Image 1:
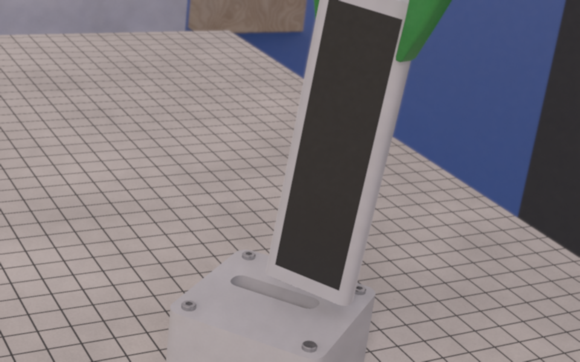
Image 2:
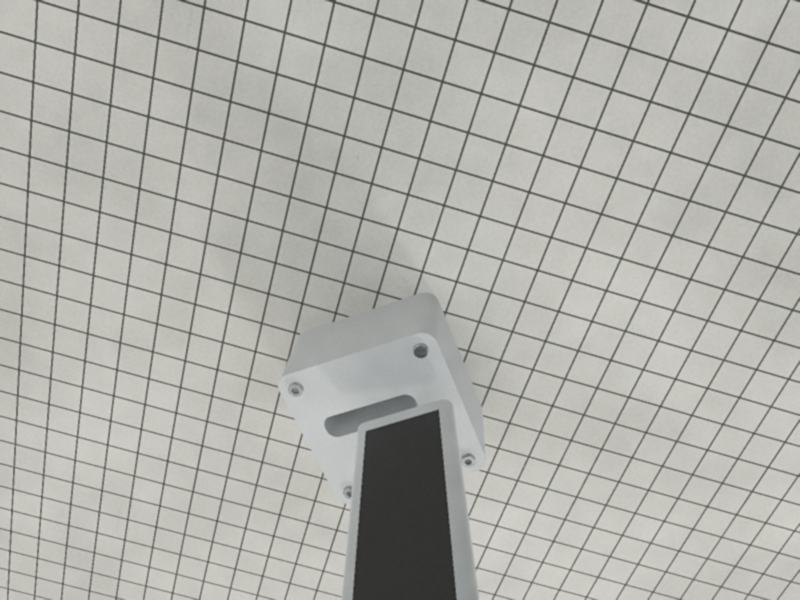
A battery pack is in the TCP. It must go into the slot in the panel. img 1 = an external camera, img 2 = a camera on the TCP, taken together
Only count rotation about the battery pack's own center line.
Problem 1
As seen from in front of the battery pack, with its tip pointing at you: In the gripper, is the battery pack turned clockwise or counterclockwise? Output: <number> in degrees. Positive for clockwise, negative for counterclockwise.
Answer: 19
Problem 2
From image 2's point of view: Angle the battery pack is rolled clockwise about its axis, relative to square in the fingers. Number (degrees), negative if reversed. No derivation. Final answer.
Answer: -19
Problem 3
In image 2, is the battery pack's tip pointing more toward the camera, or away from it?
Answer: away
